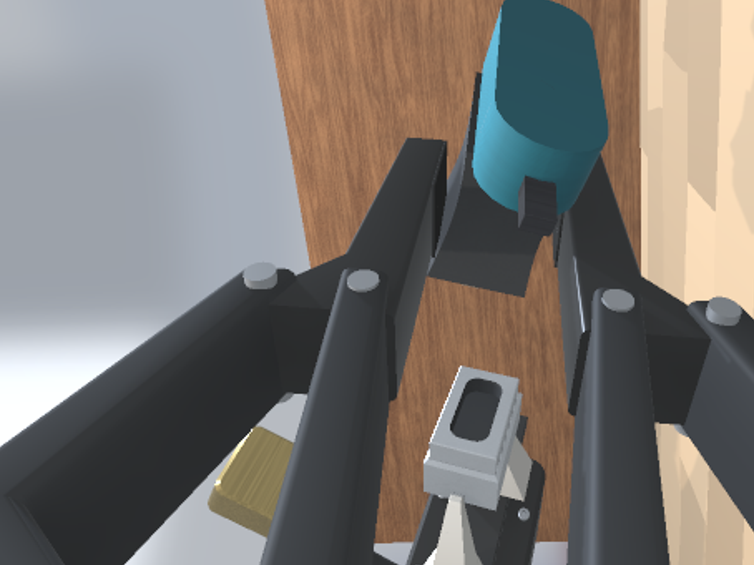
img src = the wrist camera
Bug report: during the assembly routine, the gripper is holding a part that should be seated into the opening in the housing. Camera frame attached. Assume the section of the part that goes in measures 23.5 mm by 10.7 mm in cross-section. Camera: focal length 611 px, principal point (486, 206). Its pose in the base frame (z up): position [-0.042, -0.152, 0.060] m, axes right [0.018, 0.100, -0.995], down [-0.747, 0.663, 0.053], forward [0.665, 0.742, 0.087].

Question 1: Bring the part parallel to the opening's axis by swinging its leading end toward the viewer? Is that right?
yes
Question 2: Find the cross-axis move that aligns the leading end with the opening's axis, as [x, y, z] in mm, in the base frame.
[14.4, 5.2, -3.0]
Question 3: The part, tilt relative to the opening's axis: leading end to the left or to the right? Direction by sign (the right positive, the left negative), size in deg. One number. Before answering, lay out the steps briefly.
Leading end at (472, 259)
50 mm back along its center line: (537, 93)
If it were straight, that would be at (482, 62)
The difference has a component of 55.3 px to the right
At about 4.97 px/mm, that's 55.3 / 4.97 = 11.1 mm
Its rear end leans asin(11.1 / 50) = 13° that way, so its leading end points to the left
Final answer: -13
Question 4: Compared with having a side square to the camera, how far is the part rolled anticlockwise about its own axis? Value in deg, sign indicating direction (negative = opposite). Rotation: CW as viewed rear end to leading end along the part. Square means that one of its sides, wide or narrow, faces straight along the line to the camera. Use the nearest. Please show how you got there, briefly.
Across its leading end, its midline runs from (457, 255) to (488, 262)
Square to the camera, that would run from (457, 253) to (487, 265)
So it's rolled about 12° anticlockwise
Final answer: 12
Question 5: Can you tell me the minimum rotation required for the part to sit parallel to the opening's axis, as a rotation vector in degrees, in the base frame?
[-12, -6, 12]
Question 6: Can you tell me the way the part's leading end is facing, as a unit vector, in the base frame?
[-0.09, 0.93, 0.36]
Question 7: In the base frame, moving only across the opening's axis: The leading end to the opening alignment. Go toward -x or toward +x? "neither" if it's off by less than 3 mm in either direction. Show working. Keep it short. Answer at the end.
Move to the right ≈ 3.5 mm, along [-0.02, 0.14, -0.99]
Move away from the viewer ≈ 15.2 mm, along [0.95, 0.31, 0.03]
x: 3.5 × -0.02 + 15.2 × 0.95 = 14.4 mm
Final answer: +x
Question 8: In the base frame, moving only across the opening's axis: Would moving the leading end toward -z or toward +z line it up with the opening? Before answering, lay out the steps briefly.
Move to the right ≈ 3.5 mm, along [-0.02, 0.14, -0.99]
Move away from the viewer ≈ 15.2 mm, along [0.95, 0.31, 0.03]
z: 3.5 × -0.99 + 15.2 × 0.03 = -3.0 mm
Final answer: -z
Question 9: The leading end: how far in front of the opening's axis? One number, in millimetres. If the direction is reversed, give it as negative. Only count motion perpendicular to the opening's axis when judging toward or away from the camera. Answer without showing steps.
15.2
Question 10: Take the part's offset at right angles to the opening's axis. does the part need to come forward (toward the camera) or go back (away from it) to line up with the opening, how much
back, 15.2 mm
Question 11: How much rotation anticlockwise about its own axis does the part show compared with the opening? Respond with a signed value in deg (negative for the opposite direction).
13
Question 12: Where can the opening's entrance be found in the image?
(477, 408)
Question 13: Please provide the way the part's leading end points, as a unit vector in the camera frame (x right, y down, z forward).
[-0.27, 0.70, 0.66]
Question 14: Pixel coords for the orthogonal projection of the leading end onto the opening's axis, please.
(488, 227)
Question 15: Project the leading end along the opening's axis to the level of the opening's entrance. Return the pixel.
(464, 446)
